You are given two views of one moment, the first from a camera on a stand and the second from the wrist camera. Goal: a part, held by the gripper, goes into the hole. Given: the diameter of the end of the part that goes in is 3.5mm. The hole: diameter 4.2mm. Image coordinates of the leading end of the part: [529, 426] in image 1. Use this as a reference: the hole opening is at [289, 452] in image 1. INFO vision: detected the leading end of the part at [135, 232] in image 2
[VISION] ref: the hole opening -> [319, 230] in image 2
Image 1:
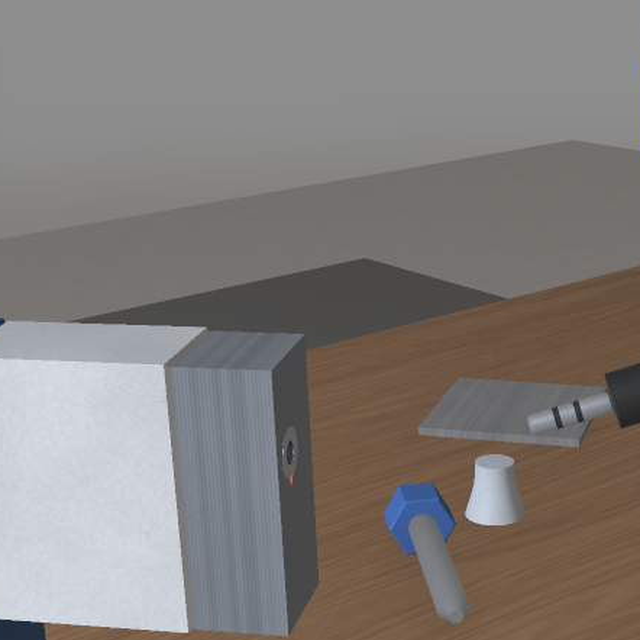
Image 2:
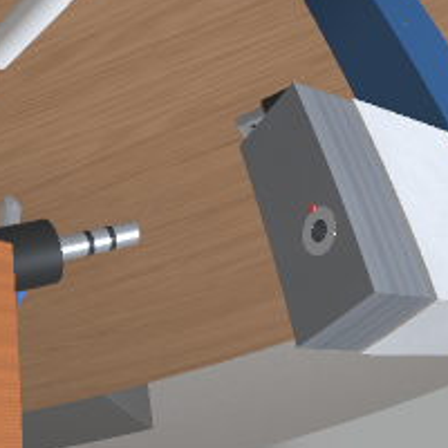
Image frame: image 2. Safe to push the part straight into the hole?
No. Tilt the part's rear end 20° up in the image, pivoting on its leading end. Move the part 5 mm up in the image and 4 mm away from the camera. Then push it straight in.
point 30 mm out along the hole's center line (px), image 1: [464, 461]
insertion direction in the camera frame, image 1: [-0.98, -0.04, 0.19]
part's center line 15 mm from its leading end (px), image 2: [43, 252]
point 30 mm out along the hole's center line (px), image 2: [187, 206]
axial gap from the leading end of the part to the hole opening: 41 mm
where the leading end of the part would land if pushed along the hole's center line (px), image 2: [328, 262]
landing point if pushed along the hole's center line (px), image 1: [288, 415]

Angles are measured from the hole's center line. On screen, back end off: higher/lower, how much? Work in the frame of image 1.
Higher, 19°

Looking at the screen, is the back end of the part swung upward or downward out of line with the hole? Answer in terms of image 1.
upward
